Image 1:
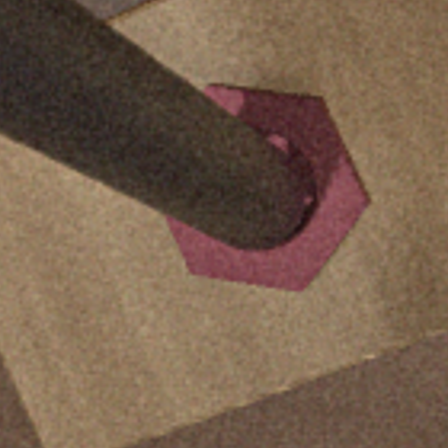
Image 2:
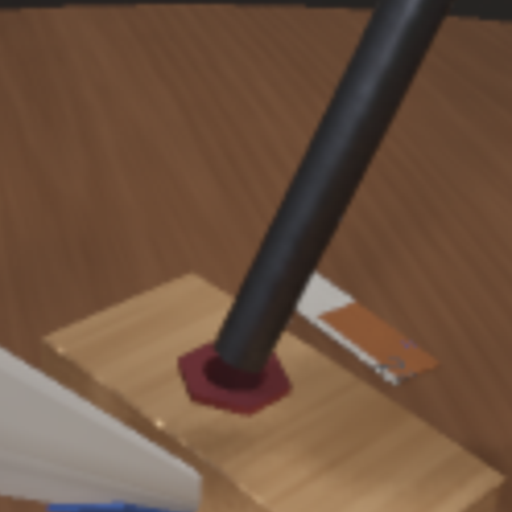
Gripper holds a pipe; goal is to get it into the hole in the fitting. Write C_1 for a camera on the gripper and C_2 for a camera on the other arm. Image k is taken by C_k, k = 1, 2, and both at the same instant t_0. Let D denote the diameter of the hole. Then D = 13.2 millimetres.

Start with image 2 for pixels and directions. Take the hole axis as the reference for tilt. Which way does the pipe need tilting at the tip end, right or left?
Right
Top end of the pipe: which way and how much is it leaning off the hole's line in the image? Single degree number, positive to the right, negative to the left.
17°
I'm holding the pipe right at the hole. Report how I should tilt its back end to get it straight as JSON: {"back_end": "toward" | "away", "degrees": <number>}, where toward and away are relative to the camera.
{"back_end": "toward", "degrees": 9}
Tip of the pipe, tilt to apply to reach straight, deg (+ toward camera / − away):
-9°
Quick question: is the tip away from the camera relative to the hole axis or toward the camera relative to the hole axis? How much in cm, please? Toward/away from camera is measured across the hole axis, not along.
0.05 cm toward
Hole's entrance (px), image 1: (254, 189)
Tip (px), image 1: (251, 195)
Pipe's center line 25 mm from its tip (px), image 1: (196, 162)
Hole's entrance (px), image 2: (234, 371)
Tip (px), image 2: (239, 355)
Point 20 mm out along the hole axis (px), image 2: (245, 291)
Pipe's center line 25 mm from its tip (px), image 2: (290, 253)
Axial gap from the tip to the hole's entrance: 0.46 cm
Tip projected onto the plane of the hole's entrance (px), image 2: (236, 372)
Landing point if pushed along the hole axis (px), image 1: (259, 187)
